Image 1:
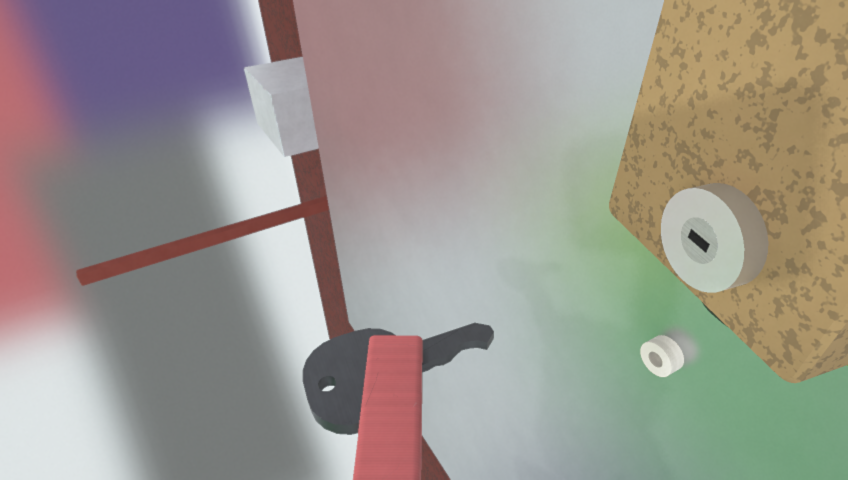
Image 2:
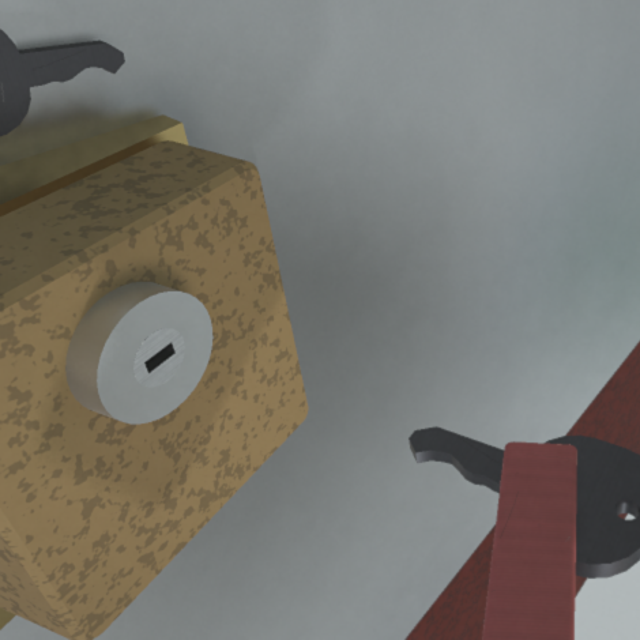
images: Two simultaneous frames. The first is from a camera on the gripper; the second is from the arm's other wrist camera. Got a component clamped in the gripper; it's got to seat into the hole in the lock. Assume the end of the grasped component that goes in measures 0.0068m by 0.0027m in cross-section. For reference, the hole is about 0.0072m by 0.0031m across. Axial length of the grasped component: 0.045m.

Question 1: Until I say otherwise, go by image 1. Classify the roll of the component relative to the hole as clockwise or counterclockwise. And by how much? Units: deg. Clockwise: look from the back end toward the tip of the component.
1° counterclockwise

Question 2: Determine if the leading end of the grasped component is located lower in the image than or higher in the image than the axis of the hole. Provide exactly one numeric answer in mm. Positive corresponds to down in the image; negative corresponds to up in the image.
9.1

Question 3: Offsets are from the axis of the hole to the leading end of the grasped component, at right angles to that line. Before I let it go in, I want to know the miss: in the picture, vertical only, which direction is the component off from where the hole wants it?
Down

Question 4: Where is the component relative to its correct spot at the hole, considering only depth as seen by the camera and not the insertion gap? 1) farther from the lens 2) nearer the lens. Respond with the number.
1

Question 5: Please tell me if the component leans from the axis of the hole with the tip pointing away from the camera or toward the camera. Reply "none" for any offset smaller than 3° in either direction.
none

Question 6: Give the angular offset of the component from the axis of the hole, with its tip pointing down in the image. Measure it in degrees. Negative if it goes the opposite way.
-3

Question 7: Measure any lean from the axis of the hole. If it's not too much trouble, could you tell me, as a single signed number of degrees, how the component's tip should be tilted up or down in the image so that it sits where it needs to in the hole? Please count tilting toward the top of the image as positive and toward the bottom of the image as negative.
-3°
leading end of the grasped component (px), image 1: (492, 332)
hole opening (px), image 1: (698, 240)
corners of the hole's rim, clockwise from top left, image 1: (691, 228), (710, 244), (706, 253), (687, 237)
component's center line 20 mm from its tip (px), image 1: (414, 358)
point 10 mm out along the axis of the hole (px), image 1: (668, 248)
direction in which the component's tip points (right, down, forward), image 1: [0.93, -0.26, 0.27]
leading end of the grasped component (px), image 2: (412, 439)
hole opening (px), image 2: (160, 357)
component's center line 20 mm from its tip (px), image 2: (513, 475)
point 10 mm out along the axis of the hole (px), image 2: (199, 371)
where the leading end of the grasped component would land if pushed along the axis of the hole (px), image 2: (128, 342)
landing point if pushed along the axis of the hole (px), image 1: (701, 274)
